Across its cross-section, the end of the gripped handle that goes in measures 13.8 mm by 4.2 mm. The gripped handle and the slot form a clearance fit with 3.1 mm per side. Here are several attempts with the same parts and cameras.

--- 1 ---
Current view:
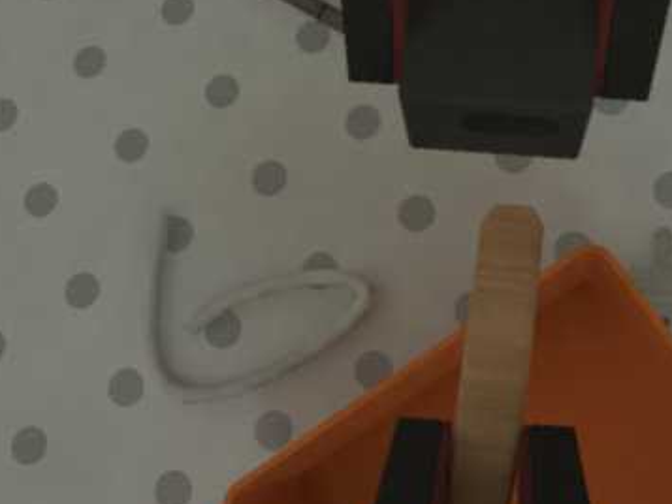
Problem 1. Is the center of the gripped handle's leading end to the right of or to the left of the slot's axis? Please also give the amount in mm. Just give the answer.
Right, 2.3 mm
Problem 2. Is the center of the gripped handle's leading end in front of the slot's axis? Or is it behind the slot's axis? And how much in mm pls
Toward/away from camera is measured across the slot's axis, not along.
Behind, 23.6 mm
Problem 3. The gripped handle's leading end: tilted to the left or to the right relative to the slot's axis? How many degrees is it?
Right, 2.7°

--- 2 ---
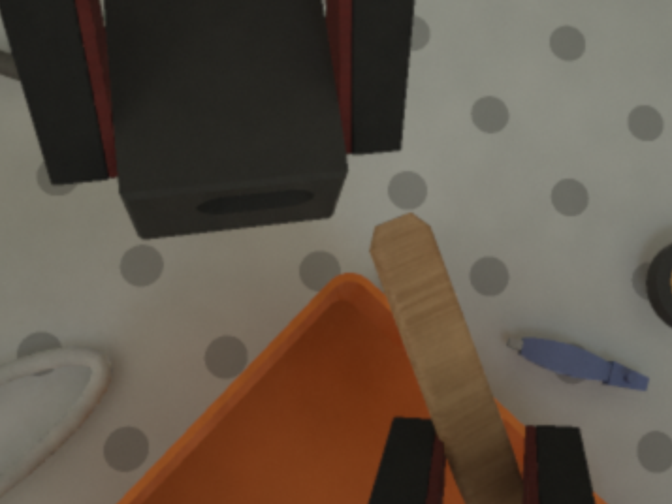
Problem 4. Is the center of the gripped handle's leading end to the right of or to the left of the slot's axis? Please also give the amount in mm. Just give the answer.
Right, 24.2 mm
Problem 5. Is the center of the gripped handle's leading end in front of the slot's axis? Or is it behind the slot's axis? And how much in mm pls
Behind, 21.0 mm
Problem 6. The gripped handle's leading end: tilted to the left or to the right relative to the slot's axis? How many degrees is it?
Left, 12.1°

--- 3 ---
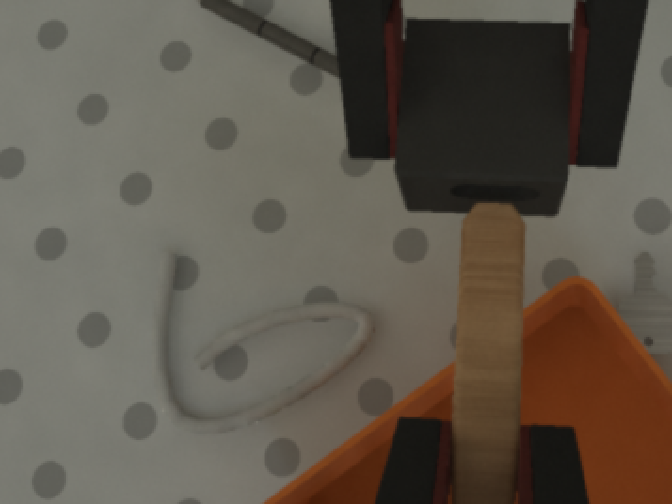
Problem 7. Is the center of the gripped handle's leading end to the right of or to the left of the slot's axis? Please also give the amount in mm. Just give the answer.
0.0 mm
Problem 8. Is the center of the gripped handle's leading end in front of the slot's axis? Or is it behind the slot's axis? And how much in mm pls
0.0 mm
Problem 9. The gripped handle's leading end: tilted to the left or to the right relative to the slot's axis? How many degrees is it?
0.0°

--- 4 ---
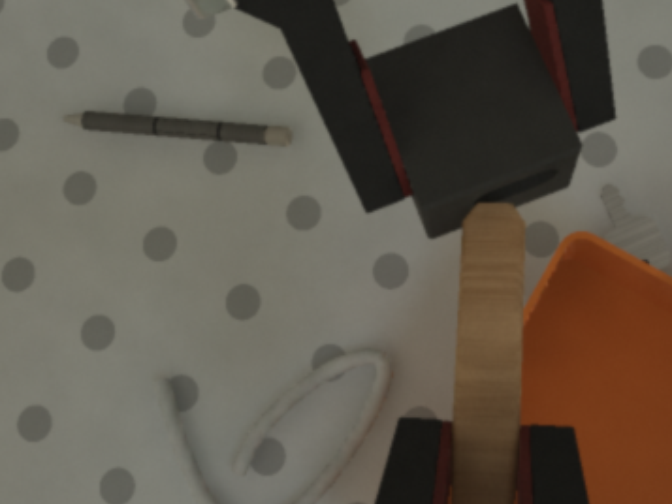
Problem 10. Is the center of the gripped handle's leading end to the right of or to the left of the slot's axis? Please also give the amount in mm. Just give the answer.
Left, 5.6 mm
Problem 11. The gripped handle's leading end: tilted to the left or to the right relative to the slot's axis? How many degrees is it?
Right, 23.8°

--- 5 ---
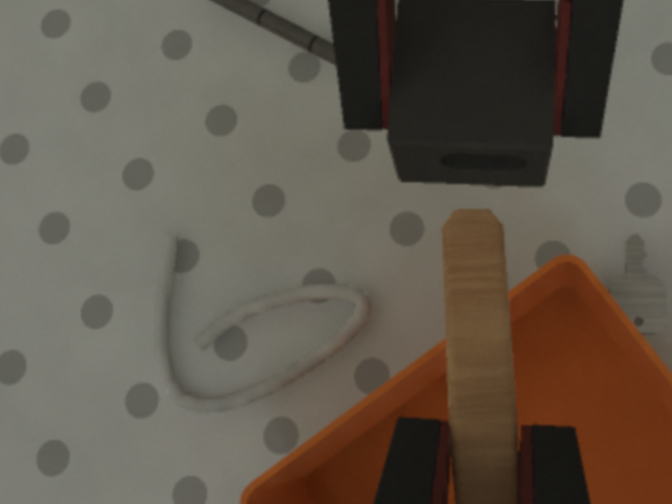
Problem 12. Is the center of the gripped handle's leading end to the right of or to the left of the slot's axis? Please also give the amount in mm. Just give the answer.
Left, 2.1 mm
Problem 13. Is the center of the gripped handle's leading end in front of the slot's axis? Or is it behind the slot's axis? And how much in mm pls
In front, 0.7 mm
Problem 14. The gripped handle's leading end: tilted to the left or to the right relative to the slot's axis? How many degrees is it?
Left, 5.4°

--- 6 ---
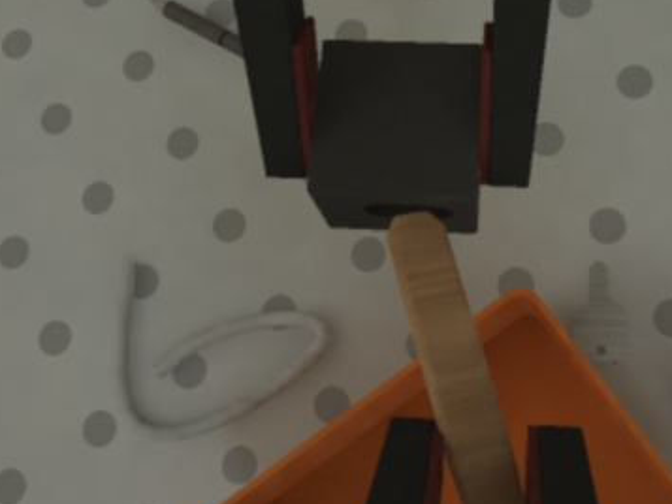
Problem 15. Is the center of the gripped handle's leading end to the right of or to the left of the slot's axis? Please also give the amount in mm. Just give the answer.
Right, 0.5 mm
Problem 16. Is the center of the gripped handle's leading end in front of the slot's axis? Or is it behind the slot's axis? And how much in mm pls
In front, 2.2 mm
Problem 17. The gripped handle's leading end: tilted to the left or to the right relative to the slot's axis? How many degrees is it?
Left, 19.1°

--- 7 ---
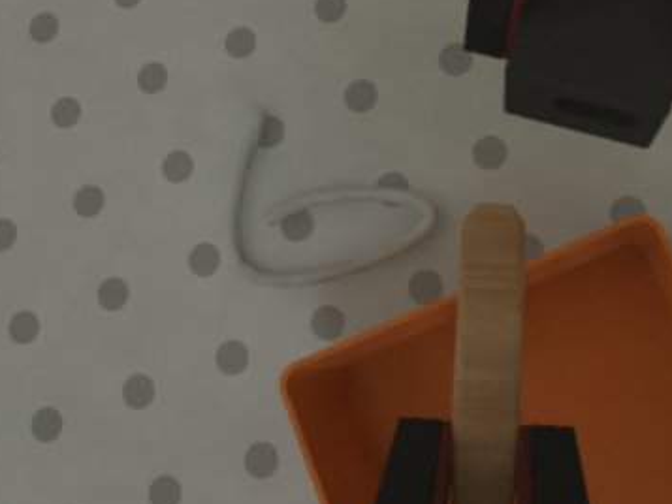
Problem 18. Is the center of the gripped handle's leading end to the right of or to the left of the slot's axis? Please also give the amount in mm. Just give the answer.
Left, 15.8 mm
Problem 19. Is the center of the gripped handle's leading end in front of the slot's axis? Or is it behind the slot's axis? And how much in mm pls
In front, 2.3 mm
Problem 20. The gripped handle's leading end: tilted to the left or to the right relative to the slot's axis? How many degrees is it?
Left, 13.2°

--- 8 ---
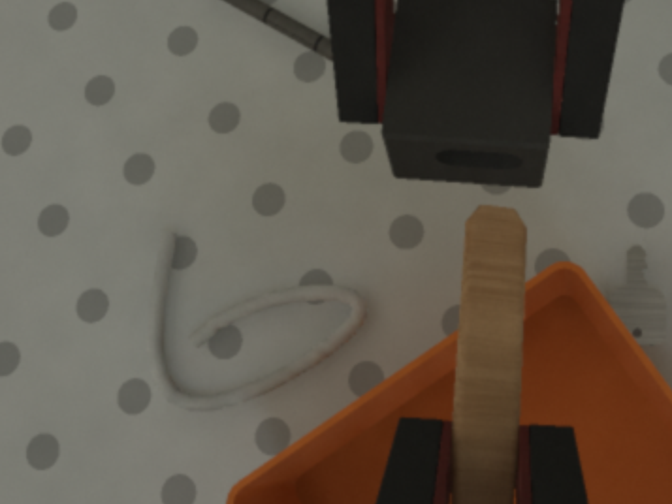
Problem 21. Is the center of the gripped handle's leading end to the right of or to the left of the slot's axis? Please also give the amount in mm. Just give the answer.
Right, 4.8 mm
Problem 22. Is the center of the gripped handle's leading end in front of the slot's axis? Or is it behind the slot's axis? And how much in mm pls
Behind, 0.1 mm
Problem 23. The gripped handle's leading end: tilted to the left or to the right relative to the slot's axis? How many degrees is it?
Left, 1.1°
